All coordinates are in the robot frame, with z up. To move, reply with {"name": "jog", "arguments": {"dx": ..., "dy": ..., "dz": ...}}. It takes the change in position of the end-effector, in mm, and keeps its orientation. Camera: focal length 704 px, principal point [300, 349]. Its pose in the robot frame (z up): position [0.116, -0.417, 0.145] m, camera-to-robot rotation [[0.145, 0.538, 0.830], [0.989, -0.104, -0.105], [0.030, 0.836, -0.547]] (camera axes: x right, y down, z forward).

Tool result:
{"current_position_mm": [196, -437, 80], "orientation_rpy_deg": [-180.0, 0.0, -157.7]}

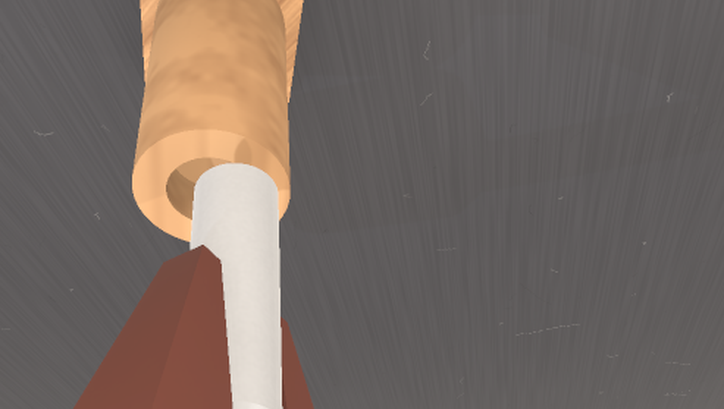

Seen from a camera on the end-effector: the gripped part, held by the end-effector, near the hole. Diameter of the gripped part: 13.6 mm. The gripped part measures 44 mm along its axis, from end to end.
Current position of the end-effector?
[196, -437, 80]

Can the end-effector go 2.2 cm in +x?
{"name": "jog", "arguments": {"dx": 22, "dy": 0, "dz": 0}}

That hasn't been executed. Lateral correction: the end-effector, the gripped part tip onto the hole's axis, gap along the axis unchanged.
{"name": "jog", "arguments": {"dx": 6, "dy": -6, "dz": 0}}
